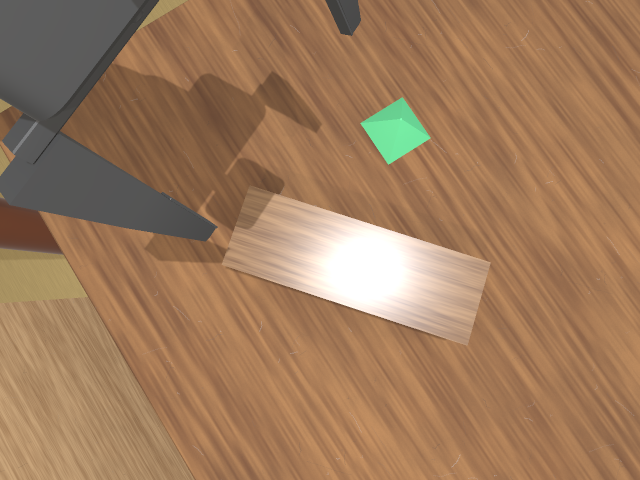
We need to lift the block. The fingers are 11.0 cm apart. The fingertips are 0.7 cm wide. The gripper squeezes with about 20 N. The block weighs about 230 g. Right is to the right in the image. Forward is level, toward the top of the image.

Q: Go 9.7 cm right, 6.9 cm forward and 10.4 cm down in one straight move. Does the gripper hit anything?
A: No
